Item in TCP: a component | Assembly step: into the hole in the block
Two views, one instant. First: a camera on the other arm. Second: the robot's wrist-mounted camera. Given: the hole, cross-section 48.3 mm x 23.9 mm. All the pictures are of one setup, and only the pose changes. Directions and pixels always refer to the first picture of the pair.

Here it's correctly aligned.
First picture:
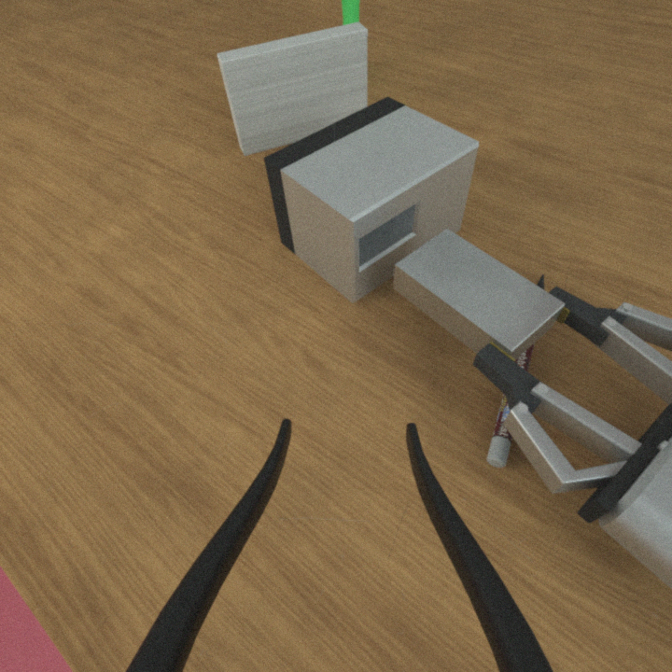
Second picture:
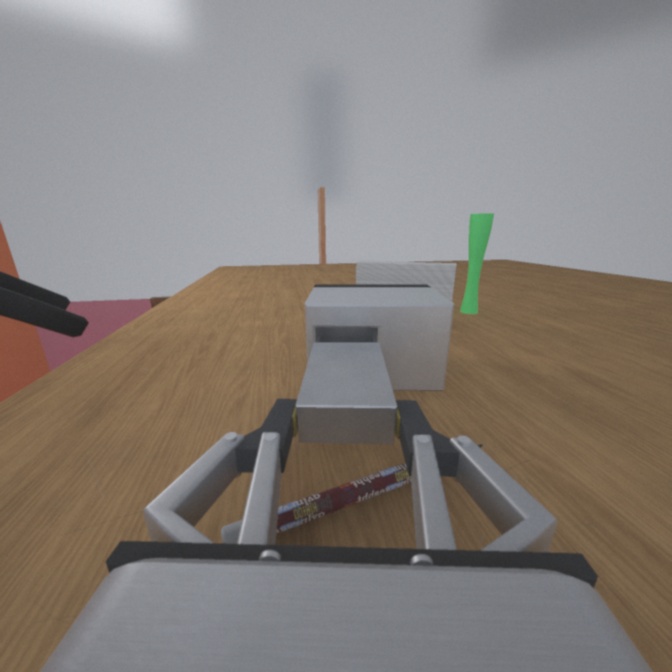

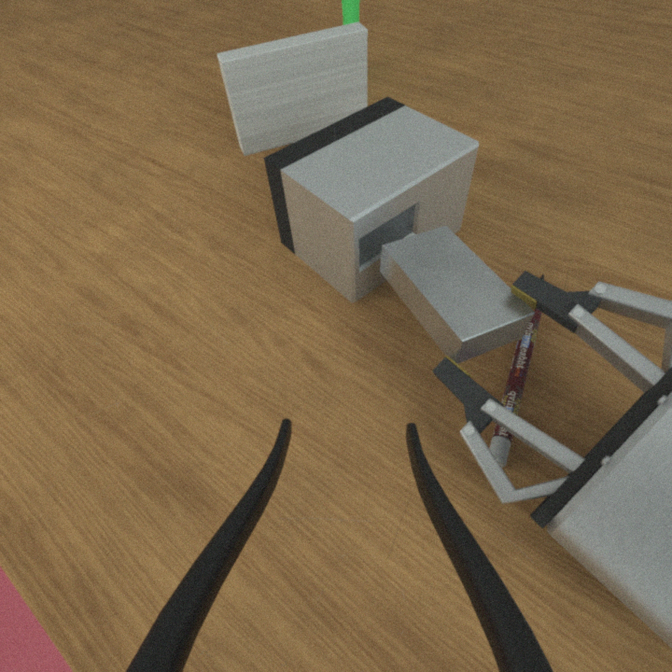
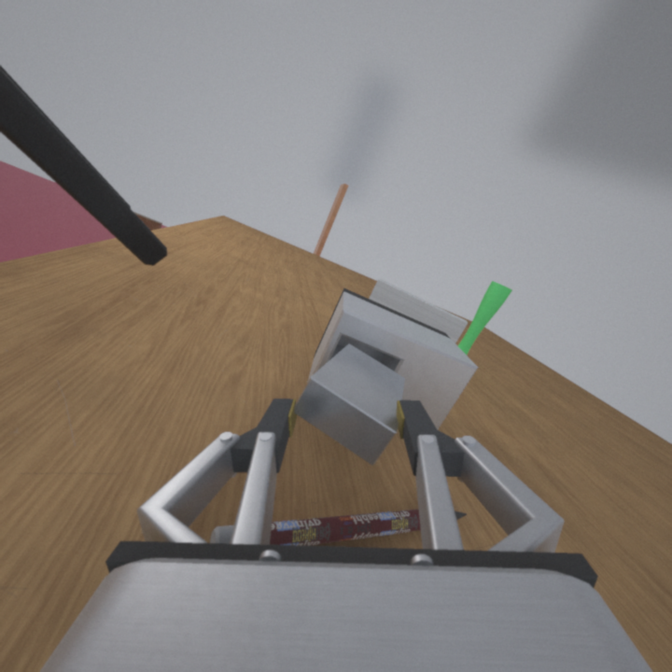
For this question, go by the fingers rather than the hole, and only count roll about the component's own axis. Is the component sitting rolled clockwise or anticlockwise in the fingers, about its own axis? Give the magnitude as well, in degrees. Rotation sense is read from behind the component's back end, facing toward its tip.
clockwise, 29 deg
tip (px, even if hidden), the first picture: (412,247)
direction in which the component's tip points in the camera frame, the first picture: [-0.41, -0.69, 0.59]

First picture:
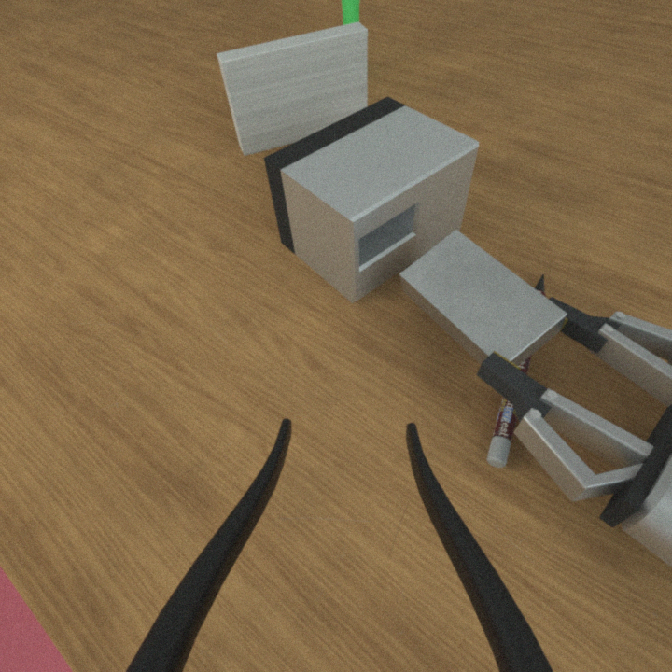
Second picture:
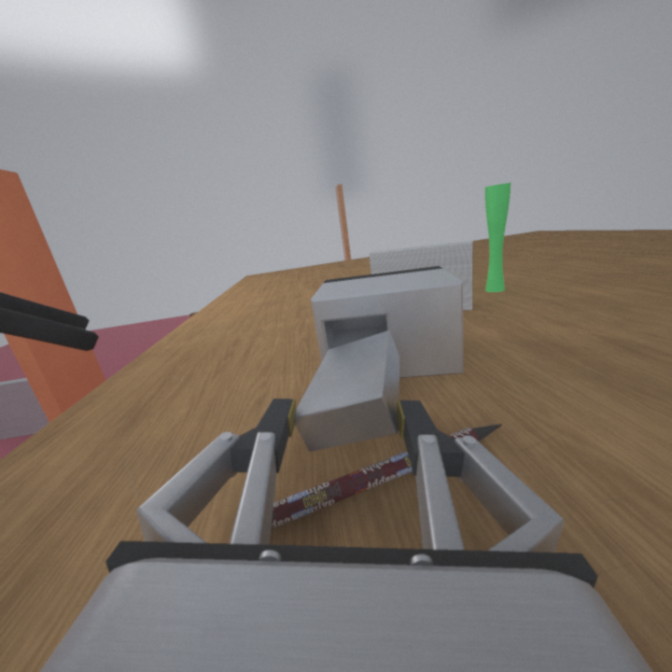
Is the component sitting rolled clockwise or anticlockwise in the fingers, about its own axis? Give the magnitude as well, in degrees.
anticlockwise, 22 deg
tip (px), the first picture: (428,260)
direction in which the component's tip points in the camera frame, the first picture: [-0.57, -0.65, 0.50]
